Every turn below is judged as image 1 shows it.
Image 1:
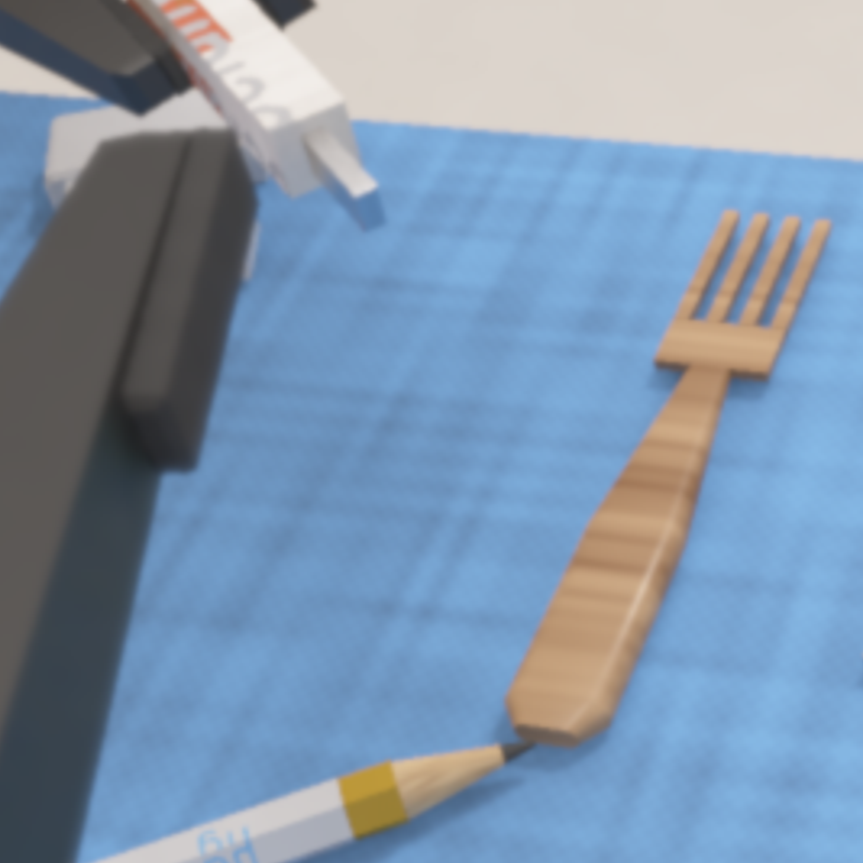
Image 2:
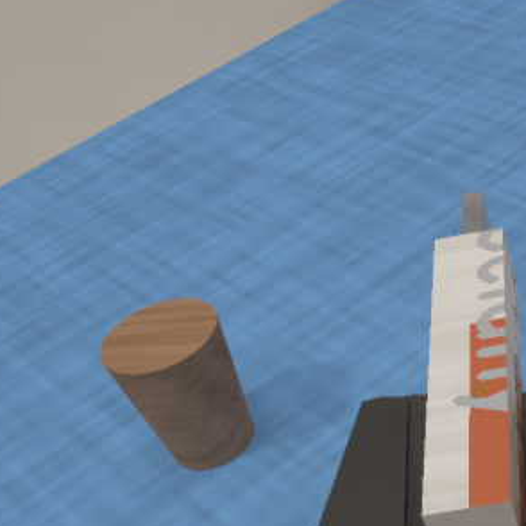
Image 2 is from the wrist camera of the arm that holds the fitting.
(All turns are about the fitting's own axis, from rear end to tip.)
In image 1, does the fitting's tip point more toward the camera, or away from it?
Toward
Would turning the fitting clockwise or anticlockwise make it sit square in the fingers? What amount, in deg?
Anticlockwise, 12 degrees
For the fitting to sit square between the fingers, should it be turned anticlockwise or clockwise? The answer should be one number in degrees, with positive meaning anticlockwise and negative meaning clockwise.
12
